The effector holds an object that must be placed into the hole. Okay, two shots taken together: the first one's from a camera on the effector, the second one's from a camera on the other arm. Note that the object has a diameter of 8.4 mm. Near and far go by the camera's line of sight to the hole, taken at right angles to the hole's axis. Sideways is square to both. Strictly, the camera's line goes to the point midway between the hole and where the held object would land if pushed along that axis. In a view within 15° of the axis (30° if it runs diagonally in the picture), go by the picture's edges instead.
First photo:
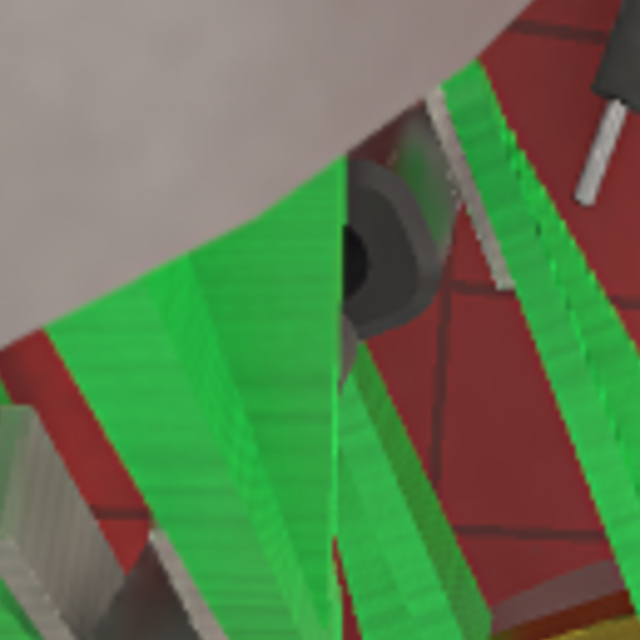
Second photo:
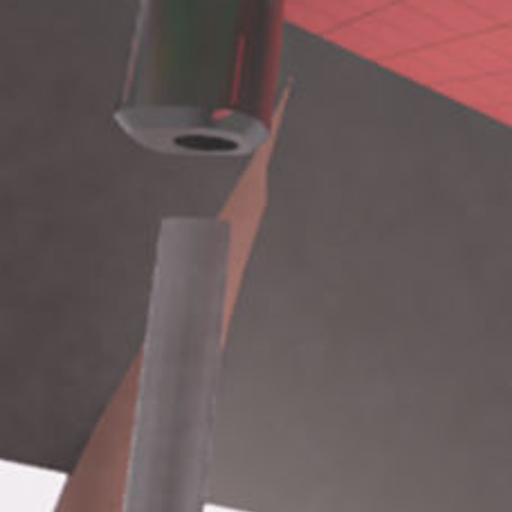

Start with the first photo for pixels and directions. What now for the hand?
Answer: Move the object 2.5 mm to the left and 4.6 mm toward the viewer. Then push it straight in.
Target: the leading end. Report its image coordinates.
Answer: (317, 342)
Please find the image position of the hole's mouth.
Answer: (327, 260)
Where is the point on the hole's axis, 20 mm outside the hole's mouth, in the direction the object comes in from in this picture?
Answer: (300, 316)
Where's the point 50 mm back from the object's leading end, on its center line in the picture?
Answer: (211, 543)
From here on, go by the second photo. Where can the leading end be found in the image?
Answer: (197, 222)
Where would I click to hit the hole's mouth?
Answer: (206, 143)
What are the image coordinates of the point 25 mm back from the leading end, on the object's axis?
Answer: (170, 453)
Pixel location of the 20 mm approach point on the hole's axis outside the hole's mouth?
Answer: (183, 300)
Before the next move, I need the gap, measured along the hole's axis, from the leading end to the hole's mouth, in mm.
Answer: 11.3 mm
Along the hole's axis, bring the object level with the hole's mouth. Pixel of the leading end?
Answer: (210, 134)
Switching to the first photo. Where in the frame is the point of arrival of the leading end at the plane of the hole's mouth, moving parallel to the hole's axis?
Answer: (331, 309)
